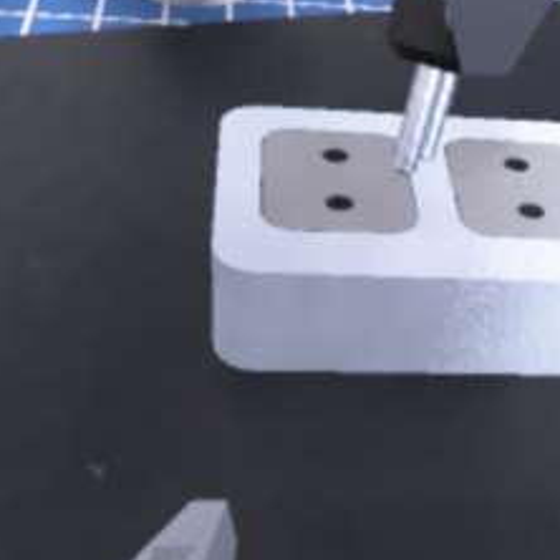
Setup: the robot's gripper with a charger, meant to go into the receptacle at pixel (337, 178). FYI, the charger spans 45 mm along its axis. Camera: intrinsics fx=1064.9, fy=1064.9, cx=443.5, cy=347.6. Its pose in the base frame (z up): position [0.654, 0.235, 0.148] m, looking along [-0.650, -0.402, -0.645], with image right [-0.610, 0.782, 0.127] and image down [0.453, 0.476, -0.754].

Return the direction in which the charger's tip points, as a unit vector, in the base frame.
[0.38, 0.08, -0.92]
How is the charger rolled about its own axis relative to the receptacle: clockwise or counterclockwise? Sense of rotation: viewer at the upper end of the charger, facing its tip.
clockwise
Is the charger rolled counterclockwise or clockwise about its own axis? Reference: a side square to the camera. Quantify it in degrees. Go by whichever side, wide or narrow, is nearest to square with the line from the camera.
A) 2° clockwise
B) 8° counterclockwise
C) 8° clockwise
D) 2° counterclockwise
C
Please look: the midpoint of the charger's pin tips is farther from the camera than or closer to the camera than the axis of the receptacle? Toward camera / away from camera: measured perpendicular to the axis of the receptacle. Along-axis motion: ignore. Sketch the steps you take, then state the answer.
Tip at (412, 164), receptacle at (337, 178)
Gap along the axis ≈ 29.2 mm
Pushed straight in, it lands at (395, 298)
Its miss has a component of 112.9 px closer to the camera
Scale that way ≈ 2.83 px/mm
Offset = 112.9 / 2.83 = 39.9 mm
Final answer: closer
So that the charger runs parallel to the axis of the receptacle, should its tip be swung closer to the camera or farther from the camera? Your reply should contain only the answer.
farther
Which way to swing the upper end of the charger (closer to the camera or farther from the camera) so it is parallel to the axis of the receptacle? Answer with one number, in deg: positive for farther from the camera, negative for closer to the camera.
-21
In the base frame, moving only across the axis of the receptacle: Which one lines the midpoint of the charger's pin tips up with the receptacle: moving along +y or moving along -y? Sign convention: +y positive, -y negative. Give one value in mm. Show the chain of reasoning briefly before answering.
Move right ≈ -13.9 mm, along [-0.62, 0.79, 0.00]
Move farther from the camera ≈ 39.9 mm, along [-0.79, -0.62, 0.00]
y: -13.9 × 0.79 + 39.9 × -0.62 = -35.7 mm
Final answer: -35.7
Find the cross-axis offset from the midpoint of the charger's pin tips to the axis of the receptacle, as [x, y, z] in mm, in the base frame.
[-22.9, -35.5, 0.0]
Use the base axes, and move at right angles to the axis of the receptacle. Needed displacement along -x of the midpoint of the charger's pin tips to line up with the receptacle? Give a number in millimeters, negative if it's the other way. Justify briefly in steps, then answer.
Move right ≈ -13.9 mm, along [-0.62, 0.79, 0.00]
Move farther from the camera ≈ 39.9 mm, along [-0.79, -0.62, 0.00]
x: -13.9 × -0.62 + 39.9 × -0.79 = -22.9 mm
Final answer: 22.9
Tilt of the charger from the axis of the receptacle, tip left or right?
left
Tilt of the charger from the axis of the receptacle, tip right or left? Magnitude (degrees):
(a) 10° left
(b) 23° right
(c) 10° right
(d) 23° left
a
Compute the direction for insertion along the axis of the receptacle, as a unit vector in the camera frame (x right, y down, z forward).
[-0.13, 0.75, 0.64]
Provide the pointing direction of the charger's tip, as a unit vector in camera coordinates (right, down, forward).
[-0.29, 0.90, 0.32]
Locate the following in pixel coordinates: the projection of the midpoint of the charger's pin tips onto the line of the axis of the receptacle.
(346, 51)
